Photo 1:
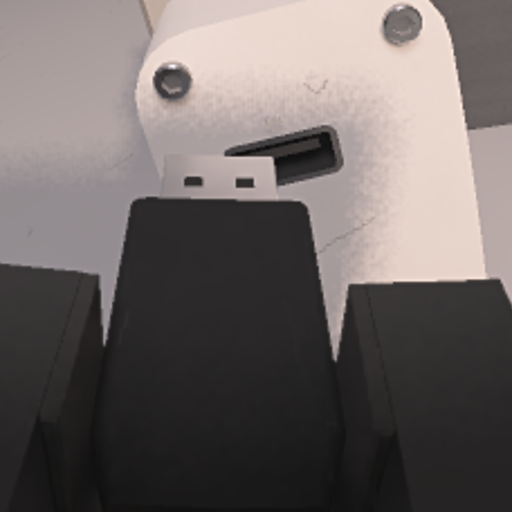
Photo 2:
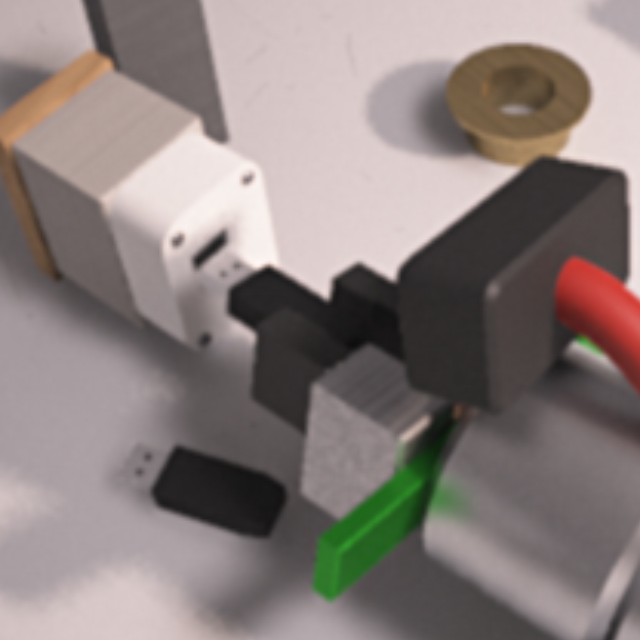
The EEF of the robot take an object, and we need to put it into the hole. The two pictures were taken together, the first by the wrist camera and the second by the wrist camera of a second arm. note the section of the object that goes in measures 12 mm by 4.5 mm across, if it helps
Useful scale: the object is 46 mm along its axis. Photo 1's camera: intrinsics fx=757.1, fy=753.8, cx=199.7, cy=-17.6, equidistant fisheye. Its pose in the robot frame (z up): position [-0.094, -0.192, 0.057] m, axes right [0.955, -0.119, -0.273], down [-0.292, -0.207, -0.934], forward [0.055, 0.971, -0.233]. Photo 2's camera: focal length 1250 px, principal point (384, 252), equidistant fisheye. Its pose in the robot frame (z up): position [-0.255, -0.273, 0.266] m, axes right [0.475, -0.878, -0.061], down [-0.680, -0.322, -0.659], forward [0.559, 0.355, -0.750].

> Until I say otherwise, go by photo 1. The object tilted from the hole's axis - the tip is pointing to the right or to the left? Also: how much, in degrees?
left, 2 degrees
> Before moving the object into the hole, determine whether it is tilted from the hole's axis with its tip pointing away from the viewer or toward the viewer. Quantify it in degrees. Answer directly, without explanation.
toward, 3 degrees
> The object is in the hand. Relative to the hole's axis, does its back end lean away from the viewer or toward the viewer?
away
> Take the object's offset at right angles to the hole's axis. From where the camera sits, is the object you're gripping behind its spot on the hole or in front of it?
In front
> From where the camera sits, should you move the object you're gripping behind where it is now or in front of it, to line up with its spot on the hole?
Behind
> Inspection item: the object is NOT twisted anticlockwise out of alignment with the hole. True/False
True
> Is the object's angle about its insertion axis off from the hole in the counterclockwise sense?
No.
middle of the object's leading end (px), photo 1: (218, 171)
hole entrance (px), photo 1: (283, 160)
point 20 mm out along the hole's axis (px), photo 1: (292, 252)
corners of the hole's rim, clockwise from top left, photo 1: (228, 154), (329, 130), (337, 166), (239, 189)
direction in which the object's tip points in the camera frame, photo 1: [0.02, -0.30, 0.95]
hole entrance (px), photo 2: (210, 249)
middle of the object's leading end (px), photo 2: (213, 266)
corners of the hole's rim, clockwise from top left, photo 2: (192, 257), (224, 229), (227, 242), (196, 270)
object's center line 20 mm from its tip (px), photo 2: (269, 302)
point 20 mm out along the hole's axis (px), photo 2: (263, 282)
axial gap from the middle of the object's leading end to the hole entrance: 8.9 mm
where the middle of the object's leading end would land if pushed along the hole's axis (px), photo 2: (190, 251)
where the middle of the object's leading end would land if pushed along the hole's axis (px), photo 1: (221, 136)
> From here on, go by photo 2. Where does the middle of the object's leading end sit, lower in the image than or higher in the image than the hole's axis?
lower
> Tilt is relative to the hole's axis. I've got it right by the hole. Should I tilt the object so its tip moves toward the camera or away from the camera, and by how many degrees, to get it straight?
Tip away from the camera, 3°
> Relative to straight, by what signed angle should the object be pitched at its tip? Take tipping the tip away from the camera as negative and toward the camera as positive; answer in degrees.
-3°
